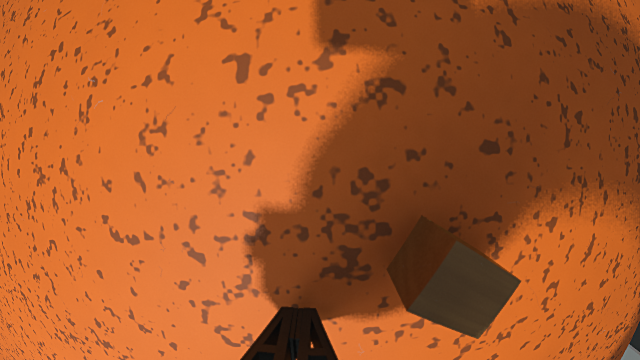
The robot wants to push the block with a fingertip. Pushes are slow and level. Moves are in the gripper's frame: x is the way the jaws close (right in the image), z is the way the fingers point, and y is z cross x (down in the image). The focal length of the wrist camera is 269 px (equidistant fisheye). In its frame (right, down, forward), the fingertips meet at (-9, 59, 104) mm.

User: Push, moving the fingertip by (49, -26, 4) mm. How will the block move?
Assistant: It slides, and turns clockwise by about 30° (seen from above).

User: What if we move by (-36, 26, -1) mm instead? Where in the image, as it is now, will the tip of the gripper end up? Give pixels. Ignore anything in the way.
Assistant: (228, 348)
